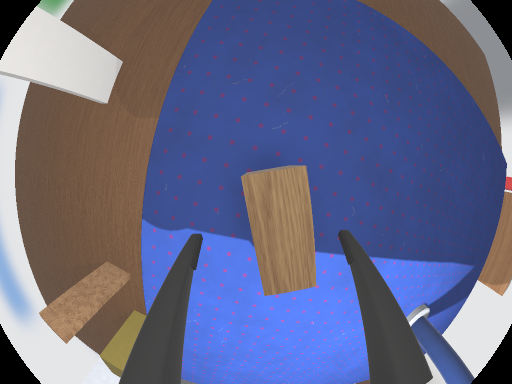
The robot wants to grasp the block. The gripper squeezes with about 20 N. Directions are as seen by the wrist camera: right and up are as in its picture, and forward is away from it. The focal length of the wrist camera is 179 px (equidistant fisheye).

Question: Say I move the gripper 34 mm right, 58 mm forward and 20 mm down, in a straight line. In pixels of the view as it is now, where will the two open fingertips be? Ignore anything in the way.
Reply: (251, 241) and (341, 236)

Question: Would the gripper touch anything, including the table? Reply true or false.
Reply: false
